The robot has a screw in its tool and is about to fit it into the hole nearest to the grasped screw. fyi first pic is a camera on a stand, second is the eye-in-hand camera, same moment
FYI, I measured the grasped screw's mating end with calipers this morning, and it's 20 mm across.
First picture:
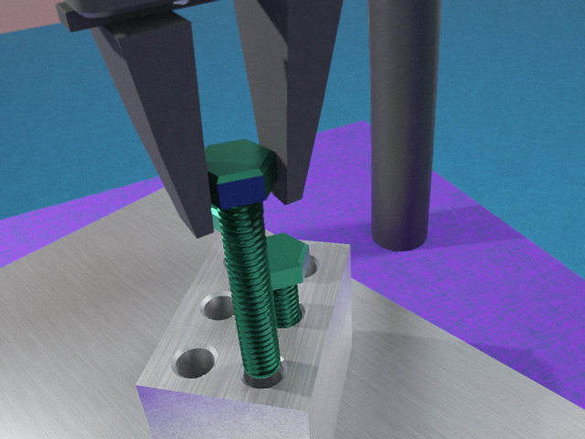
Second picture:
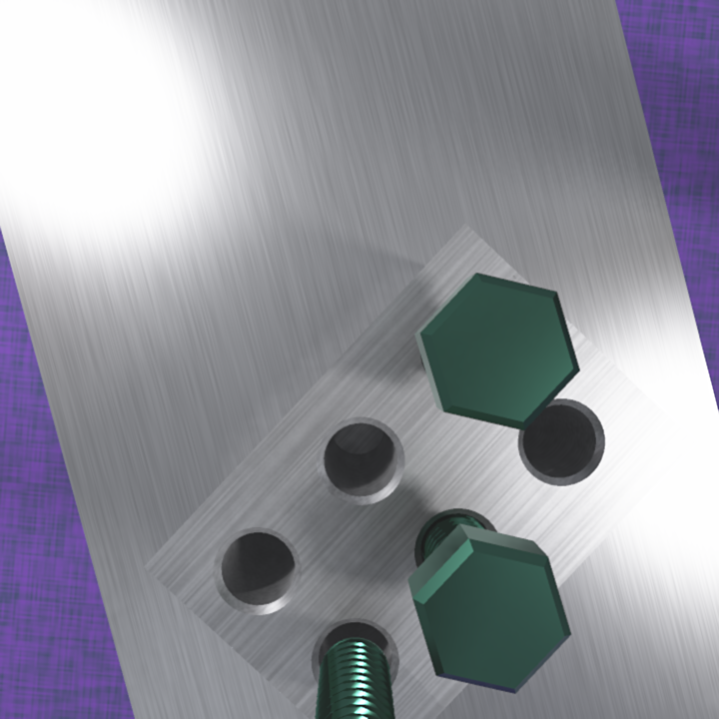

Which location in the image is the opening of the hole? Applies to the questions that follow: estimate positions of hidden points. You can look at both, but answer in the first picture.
[263, 370]
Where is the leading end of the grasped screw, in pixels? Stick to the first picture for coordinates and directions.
[262, 364]
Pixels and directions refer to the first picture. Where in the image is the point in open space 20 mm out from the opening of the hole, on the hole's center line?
[259, 343]
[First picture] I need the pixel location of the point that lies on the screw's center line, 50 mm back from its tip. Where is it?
[251, 292]
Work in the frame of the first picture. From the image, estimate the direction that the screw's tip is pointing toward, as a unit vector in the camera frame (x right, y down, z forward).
[0.07, 0.82, 0.57]
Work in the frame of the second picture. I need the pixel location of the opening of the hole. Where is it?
[355, 661]
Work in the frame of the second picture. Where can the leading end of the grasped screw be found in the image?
[354, 670]
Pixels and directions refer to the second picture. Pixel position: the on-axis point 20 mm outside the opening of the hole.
[355, 699]
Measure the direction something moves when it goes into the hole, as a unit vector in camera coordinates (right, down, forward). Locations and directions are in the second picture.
[-0.01, -0.02, 1.00]
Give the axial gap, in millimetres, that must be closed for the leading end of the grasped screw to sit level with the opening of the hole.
5 mm
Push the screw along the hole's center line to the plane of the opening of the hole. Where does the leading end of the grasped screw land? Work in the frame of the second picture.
[354, 662]
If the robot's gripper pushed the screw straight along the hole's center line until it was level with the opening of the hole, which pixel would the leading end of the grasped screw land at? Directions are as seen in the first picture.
[263, 370]
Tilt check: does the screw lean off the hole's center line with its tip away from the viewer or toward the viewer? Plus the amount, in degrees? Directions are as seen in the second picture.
0.0°
